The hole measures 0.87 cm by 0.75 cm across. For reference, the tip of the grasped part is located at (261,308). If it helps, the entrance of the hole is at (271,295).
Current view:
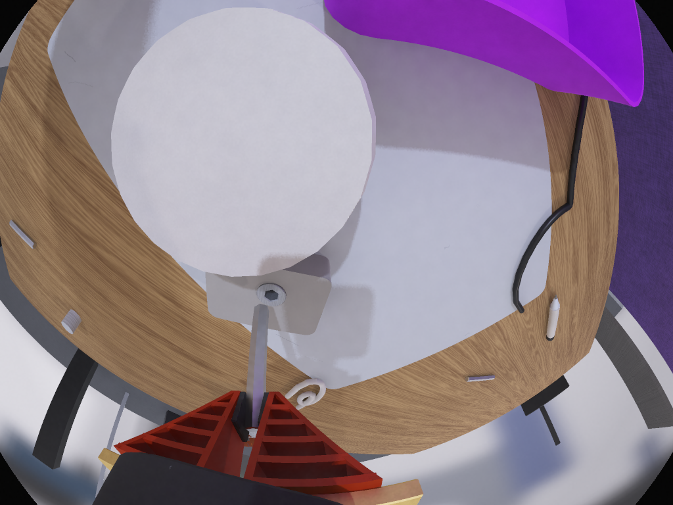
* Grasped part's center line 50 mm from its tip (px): (256,394)
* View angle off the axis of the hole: 44 degrees
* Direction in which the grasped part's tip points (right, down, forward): [-0.15, -0.56, 0.82]
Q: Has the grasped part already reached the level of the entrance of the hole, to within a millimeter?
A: No
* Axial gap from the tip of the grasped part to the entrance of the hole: 9 mm
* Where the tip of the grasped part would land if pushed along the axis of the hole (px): (264,296)
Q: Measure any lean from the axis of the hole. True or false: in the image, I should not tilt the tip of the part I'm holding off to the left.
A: True
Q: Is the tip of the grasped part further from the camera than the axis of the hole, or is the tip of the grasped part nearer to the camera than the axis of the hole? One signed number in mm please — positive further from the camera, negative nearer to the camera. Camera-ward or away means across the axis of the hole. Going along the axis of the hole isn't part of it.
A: 2
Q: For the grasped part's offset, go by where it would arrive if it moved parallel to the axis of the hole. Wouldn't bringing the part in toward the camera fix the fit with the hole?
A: Yes
